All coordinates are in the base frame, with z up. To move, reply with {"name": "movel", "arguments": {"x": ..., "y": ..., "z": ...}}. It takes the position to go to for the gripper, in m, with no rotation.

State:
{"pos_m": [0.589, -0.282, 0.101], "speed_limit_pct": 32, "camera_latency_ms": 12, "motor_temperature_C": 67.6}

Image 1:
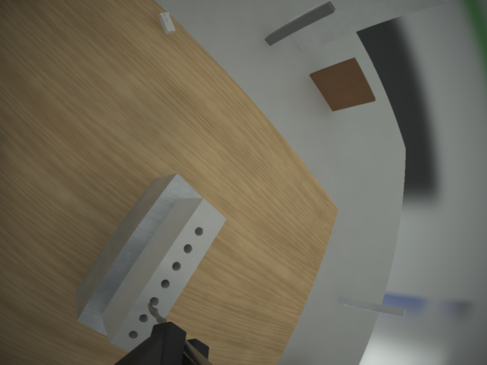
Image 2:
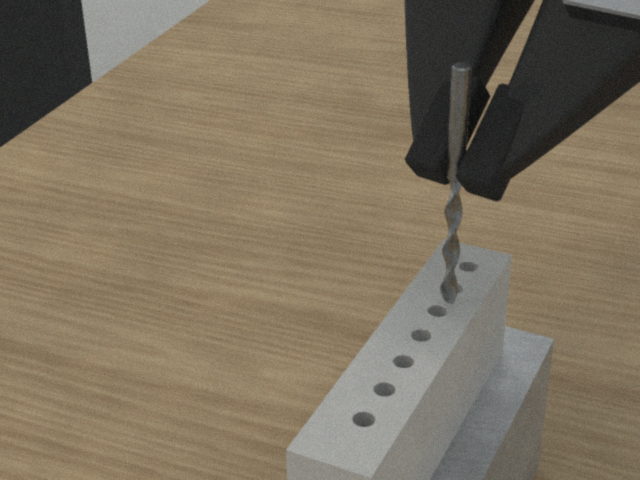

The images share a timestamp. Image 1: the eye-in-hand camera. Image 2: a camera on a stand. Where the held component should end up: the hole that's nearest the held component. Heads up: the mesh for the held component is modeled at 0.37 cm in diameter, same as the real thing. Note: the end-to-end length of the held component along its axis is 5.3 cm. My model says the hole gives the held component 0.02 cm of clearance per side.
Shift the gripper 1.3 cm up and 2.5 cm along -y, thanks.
{"name": "movel", "arguments": {"x": 0.589, "y": -0.307, "z": 0.114}}
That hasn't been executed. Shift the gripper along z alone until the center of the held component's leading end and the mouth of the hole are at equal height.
{"name": "movel", "arguments": {"x": 0.589, "y": -0.282, "z": 0.099}}
